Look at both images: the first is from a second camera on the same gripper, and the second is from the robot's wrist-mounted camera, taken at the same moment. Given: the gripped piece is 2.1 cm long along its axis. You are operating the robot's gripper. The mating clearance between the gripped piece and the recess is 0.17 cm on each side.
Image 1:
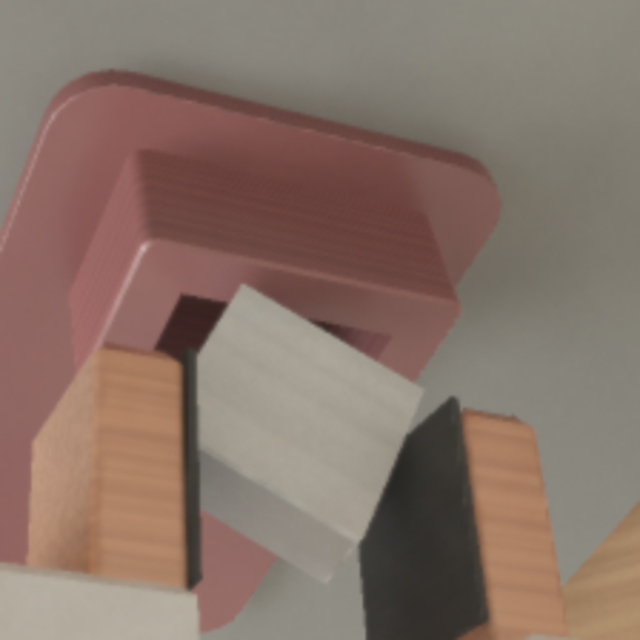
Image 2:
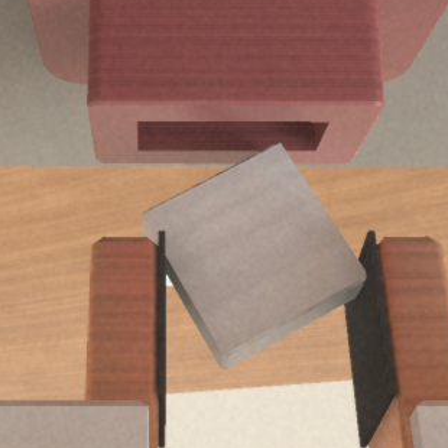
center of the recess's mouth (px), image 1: (268, 352)
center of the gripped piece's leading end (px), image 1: (318, 358)
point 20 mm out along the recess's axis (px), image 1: (302, 508)
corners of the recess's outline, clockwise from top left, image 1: (181, 293), (393, 335), (347, 406), (143, 369)
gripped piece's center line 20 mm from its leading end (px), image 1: (246, 498)
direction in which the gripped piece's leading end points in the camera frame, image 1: [0.41, -0.57, 0.71]
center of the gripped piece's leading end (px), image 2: (210, 187)
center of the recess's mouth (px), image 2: (229, 136)
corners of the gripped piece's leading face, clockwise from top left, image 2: (140, 212), (278, 140), (274, 165), (143, 233)
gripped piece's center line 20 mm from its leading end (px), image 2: (291, 319)
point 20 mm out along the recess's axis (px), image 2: (233, 294)
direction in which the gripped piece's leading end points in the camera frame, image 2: [-0.48, -0.79, 0.37]
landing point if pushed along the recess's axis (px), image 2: (209, 150)
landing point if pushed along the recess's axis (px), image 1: (308, 321)

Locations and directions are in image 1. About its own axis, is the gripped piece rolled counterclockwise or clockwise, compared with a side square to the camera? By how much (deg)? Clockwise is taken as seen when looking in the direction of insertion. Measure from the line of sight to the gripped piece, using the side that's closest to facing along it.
clockwise, 4.3 degrees

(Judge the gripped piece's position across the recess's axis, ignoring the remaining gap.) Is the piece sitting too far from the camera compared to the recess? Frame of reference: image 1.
No

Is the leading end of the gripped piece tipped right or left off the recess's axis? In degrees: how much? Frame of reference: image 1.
right, 27.4 degrees

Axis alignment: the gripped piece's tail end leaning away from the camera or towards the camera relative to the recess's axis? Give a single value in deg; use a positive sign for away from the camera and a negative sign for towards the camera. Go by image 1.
-11.1
